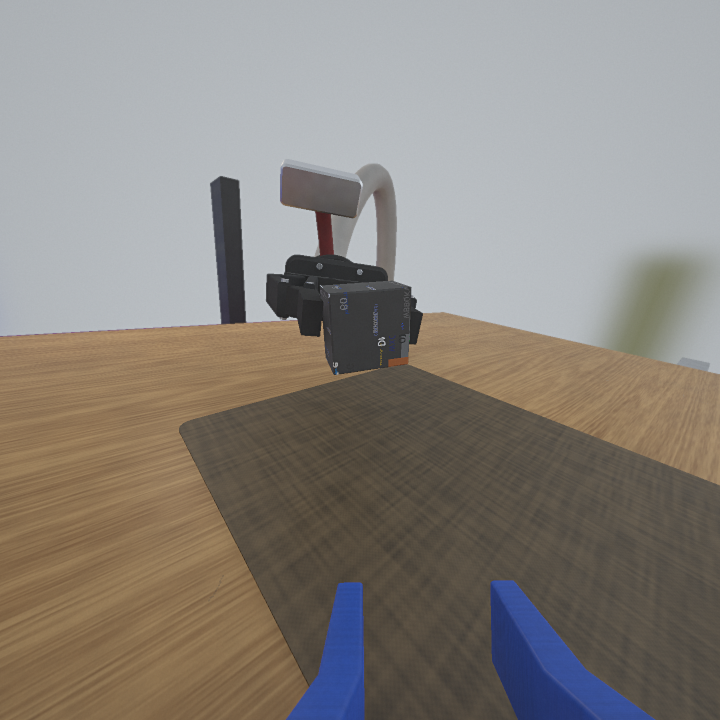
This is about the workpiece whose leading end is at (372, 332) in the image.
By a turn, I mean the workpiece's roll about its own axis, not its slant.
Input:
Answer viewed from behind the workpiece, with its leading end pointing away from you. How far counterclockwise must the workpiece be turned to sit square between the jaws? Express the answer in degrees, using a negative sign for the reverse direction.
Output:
10

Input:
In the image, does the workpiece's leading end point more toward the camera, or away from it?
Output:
toward

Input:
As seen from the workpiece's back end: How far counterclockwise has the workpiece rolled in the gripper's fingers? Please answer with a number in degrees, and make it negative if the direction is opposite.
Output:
-10
